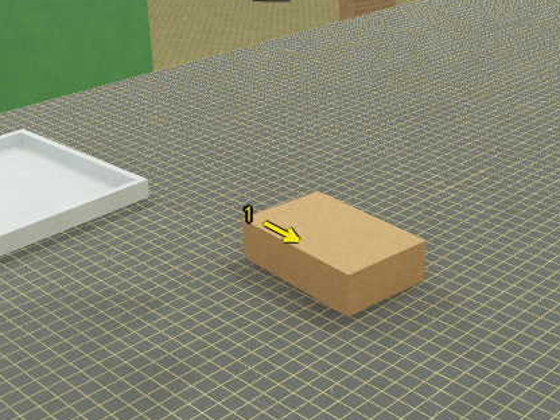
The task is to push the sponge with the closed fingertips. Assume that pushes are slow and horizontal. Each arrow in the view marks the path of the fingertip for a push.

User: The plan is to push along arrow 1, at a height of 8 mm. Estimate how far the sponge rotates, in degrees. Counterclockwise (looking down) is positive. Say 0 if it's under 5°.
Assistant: 0
